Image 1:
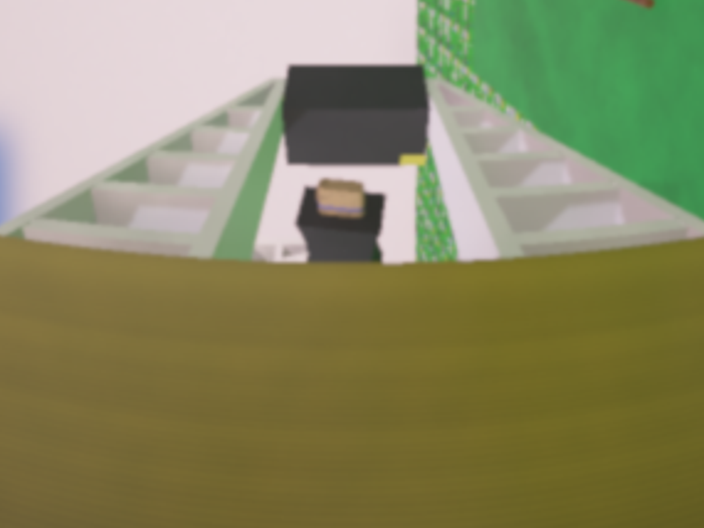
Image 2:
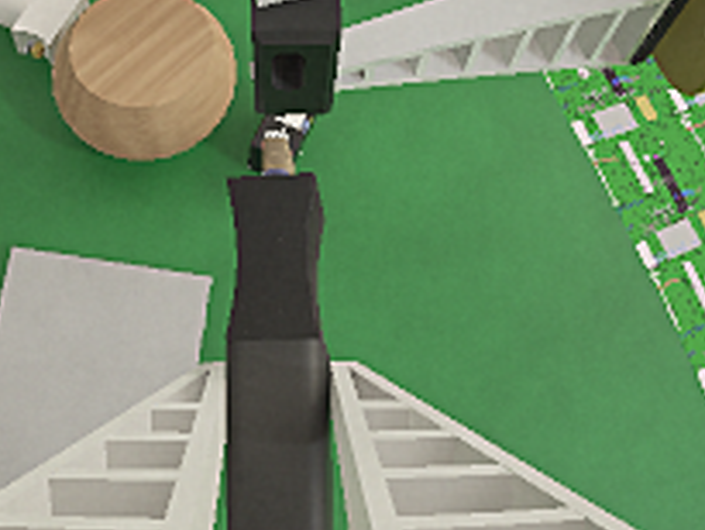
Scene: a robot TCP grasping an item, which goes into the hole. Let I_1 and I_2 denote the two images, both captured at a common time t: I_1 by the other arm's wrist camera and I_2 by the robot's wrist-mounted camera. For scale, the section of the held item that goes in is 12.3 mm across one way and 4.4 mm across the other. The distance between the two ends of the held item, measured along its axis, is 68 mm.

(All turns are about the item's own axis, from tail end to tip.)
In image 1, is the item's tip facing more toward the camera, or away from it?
toward
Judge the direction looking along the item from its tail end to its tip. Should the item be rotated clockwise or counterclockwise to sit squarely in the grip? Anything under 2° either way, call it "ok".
clockwise
